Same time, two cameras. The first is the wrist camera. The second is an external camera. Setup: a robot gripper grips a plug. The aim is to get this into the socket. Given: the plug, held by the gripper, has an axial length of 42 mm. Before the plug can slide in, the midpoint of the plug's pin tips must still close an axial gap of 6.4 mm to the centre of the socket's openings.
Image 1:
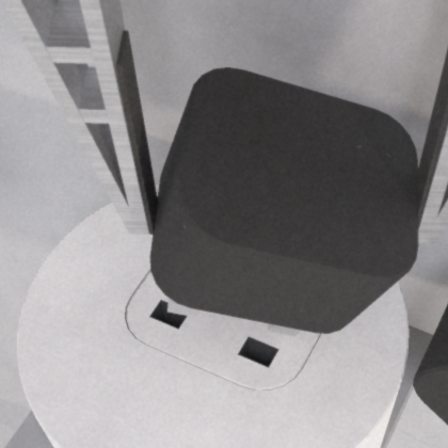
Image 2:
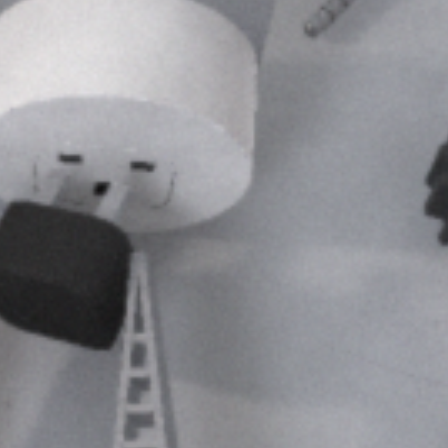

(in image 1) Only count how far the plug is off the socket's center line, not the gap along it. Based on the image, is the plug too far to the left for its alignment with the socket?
No
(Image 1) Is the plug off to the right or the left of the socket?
It's off to the right.
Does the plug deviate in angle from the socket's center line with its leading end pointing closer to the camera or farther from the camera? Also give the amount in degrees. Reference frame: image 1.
12° farther
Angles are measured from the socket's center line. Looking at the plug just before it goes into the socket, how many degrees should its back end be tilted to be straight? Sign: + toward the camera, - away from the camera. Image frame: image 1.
-12°
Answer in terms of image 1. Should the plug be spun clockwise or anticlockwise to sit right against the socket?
clockwise
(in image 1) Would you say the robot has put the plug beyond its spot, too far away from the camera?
Yes
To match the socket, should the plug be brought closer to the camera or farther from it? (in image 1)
Closer
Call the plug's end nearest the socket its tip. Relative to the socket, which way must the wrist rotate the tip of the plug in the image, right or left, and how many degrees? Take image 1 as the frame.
Right, 18 degrees
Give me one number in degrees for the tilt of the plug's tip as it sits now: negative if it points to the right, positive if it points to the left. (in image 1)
+18°
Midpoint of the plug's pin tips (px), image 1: (236, 276)
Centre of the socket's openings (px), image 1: (233, 300)
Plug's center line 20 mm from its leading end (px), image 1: (265, 233)
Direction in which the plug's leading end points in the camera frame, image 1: [-0.33, 0.29, 0.90]
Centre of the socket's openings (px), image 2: (104, 177)
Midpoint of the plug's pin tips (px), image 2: (102, 199)
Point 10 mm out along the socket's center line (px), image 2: (101, 206)
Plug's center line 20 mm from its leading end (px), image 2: (73, 250)
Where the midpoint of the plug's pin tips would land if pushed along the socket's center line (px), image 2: (104, 180)
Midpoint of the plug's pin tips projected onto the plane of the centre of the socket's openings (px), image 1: (237, 294)
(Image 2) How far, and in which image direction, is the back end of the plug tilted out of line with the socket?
22° to the left
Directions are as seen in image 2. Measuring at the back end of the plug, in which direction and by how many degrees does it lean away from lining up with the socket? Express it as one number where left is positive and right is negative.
+22°
